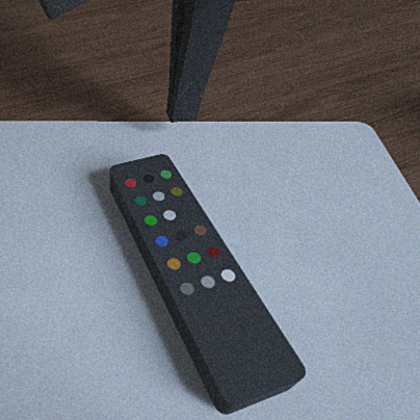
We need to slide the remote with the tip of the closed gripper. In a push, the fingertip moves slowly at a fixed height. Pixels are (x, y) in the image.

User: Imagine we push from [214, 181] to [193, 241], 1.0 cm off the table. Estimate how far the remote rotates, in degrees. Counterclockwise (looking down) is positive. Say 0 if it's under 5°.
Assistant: 11
